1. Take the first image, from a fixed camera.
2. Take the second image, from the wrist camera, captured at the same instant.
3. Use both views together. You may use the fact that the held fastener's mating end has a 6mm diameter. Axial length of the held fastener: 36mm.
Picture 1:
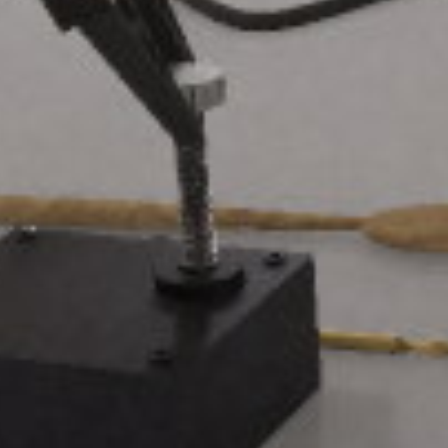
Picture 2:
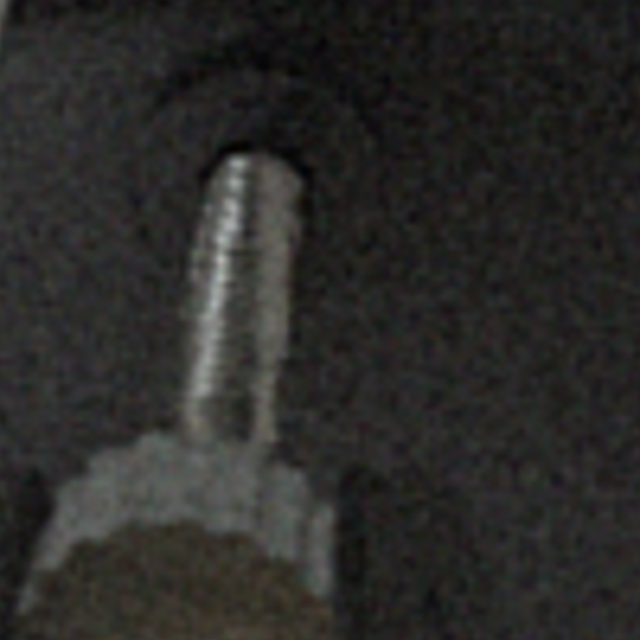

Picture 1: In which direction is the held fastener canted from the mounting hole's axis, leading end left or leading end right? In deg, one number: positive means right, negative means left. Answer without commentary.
0
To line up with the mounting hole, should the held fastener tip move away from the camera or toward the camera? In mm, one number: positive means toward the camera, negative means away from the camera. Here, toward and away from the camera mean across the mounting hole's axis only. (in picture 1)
0
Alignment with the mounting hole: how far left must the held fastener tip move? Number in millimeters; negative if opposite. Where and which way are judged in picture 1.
0
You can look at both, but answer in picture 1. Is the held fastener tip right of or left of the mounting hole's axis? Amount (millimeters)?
0 mm
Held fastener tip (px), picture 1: (200, 263)
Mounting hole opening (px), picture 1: (198, 266)
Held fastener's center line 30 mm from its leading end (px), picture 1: (186, 105)
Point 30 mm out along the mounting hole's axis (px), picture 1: (185, 109)
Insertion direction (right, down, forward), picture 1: [0.07, 0.93, 0.35]
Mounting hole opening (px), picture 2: (257, 193)
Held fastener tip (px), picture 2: (255, 193)
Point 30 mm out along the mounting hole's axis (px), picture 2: (200, 551)
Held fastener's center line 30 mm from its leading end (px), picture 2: (196, 556)
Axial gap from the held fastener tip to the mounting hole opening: 1 mm
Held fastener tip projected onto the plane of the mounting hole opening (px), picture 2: (256, 188)
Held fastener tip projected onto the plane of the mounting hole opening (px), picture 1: (200, 266)
